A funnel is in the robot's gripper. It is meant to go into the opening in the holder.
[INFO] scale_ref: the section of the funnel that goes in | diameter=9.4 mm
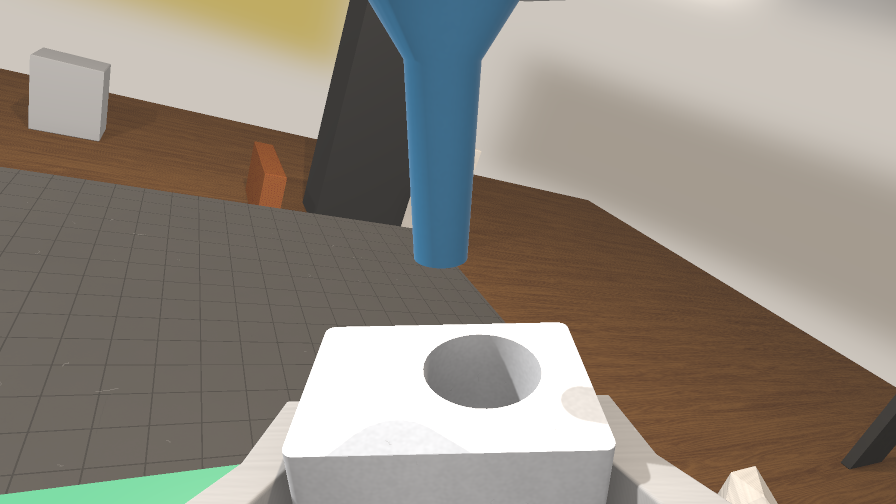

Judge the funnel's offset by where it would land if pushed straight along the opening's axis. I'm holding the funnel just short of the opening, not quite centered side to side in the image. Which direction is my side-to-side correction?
Rightward.

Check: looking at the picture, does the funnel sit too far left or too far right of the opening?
Too far left

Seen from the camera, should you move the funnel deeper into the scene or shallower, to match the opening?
Deeper

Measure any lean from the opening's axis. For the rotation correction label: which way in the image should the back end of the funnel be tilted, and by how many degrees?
Left, 1.7°

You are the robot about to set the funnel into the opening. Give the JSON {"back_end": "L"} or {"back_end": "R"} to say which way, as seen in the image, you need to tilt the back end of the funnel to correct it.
{"back_end": "L"}
